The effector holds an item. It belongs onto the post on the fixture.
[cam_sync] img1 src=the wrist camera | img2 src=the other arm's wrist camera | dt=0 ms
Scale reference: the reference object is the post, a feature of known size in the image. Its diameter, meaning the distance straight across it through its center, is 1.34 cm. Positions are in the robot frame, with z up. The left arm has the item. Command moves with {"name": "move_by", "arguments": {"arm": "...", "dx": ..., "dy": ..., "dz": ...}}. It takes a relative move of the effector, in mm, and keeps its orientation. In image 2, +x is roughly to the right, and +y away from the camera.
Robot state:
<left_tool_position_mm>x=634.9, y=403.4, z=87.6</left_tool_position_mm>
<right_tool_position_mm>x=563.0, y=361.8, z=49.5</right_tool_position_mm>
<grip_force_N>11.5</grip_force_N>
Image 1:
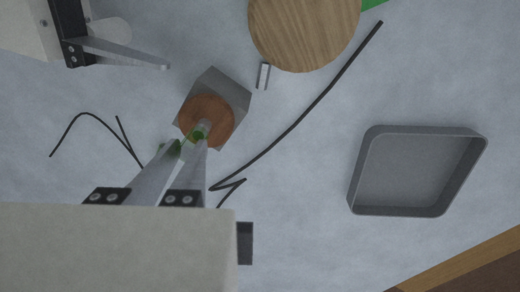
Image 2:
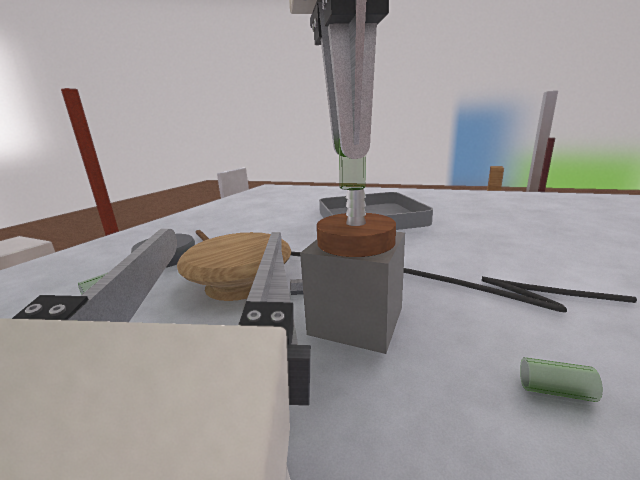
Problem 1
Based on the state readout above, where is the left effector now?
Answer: x=634.9, y=403.4, z=87.6
